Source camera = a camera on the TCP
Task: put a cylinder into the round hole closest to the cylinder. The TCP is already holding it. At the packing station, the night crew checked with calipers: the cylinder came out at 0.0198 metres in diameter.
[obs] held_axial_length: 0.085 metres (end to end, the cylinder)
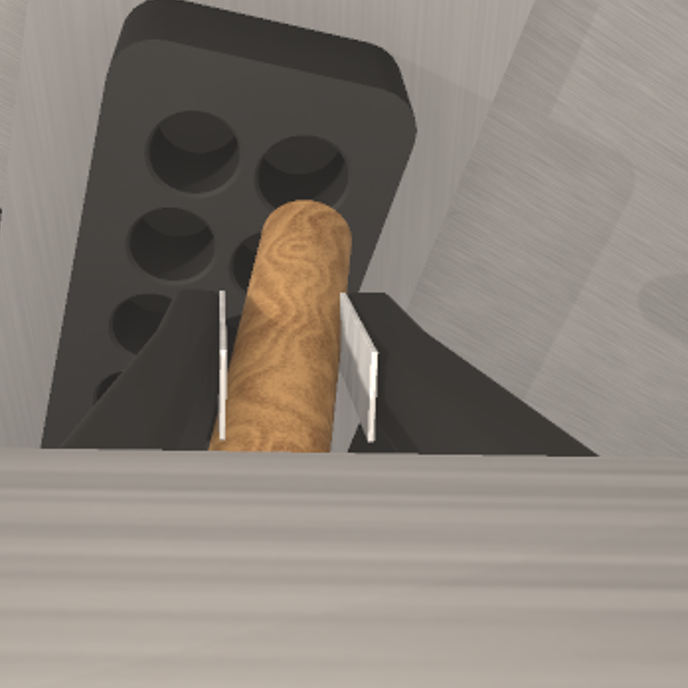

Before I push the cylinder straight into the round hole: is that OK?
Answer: Not yet. Tilt the cylinder's rear end 8° right, pivoting on its tip. Then slide it straight in.
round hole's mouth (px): (303, 179)
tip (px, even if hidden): (307, 234)
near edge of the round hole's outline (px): (299, 139)
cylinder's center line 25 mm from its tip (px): (296, 300)
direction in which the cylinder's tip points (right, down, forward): [0.18, -0.54, 0.82]
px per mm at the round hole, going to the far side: 3.6
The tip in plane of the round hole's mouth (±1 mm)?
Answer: no
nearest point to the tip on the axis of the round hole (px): (307, 233)
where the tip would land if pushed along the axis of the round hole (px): (302, 180)
